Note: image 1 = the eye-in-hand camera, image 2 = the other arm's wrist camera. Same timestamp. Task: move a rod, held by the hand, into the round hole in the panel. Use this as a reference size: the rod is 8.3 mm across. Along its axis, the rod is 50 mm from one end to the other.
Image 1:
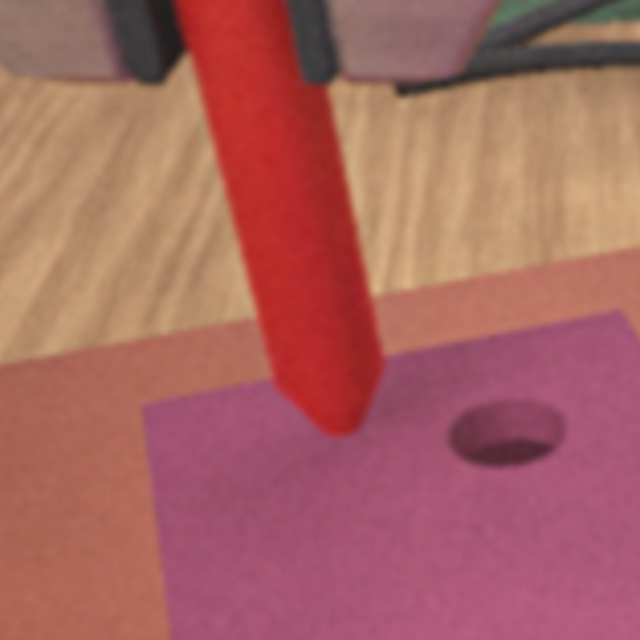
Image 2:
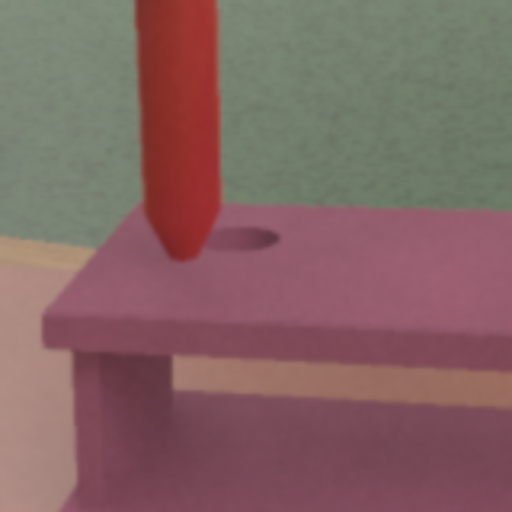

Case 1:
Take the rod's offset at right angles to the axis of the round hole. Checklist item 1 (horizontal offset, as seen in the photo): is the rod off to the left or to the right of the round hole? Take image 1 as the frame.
Left
